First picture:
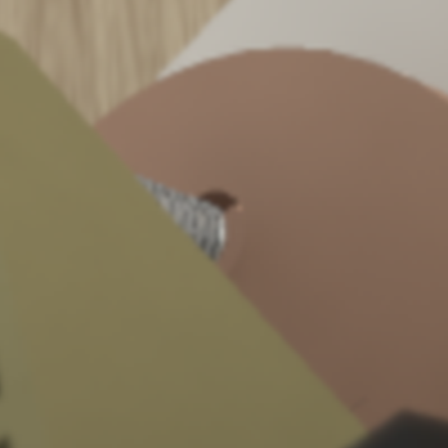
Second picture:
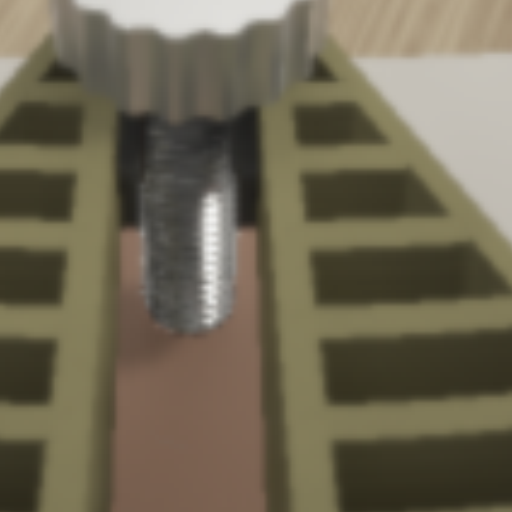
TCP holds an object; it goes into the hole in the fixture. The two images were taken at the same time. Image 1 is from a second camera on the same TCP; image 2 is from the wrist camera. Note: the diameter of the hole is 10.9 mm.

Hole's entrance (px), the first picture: (208, 237)
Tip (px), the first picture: (198, 247)
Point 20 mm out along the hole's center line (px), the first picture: (77, 205)
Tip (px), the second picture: (189, 300)
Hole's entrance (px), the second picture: (187, 294)
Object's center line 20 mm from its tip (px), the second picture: (189, 185)
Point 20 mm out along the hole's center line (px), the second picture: (196, 214)
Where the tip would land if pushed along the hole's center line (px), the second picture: (188, 309)
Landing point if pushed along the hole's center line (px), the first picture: (214, 250)
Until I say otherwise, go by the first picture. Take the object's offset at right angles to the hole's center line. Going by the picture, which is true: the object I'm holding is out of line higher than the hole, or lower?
lower
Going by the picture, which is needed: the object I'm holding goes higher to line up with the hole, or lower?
higher
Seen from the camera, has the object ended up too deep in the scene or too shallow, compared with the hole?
Too shallow
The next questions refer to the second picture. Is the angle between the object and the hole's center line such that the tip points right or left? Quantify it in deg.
Right, 3.9°
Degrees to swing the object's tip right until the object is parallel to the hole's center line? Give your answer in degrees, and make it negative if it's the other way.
-3.9
